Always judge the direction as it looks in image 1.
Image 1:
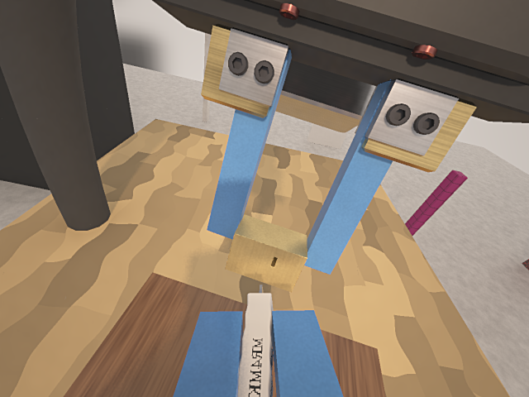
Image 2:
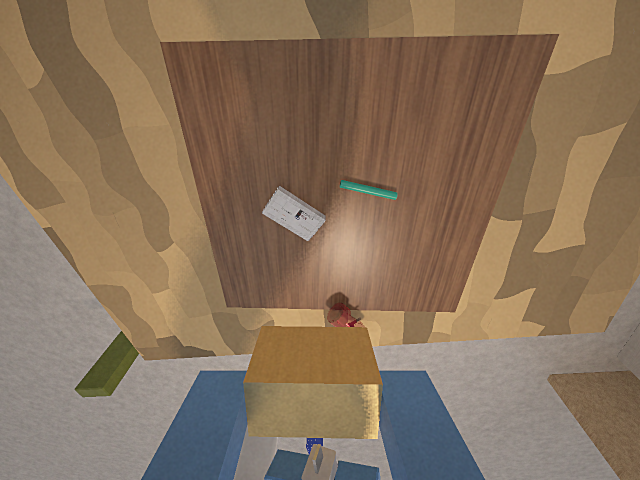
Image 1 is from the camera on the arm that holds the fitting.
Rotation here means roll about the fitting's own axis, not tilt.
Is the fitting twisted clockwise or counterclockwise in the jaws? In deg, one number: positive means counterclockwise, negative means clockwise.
6
